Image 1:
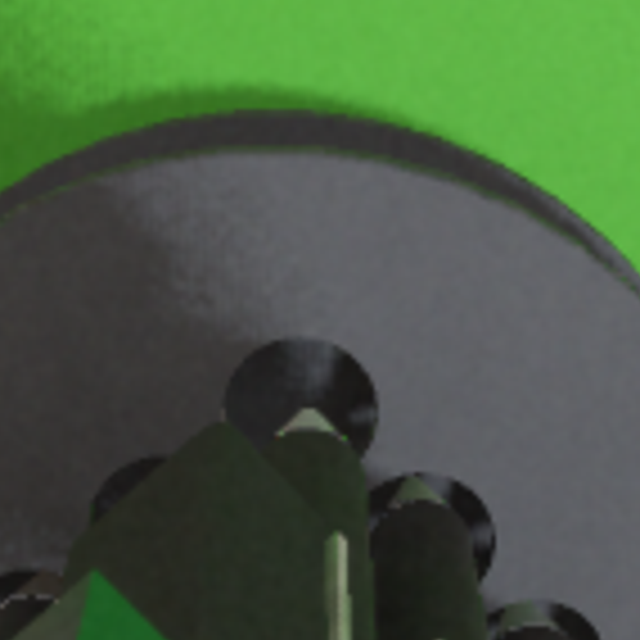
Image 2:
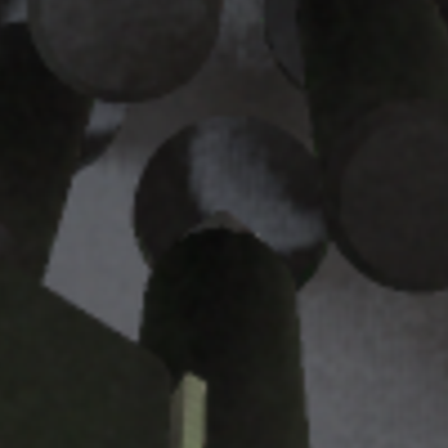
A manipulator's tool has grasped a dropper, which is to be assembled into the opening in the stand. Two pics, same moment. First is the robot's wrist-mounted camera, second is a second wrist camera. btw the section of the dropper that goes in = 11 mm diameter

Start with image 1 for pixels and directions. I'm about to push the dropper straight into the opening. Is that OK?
Yes. It's lined up and straight, so push it straight in.
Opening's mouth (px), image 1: (300, 413)
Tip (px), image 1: (308, 417)
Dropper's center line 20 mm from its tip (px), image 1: (308, 485)
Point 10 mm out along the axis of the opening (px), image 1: (299, 445)
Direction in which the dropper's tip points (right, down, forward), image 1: [0.00, -0.47, 0.88]
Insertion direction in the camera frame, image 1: [0.00, -0.47, 0.88]
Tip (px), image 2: (222, 222)
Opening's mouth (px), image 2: (233, 215)
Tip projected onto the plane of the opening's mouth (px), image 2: (222, 217)
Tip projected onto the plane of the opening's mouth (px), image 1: (308, 413)
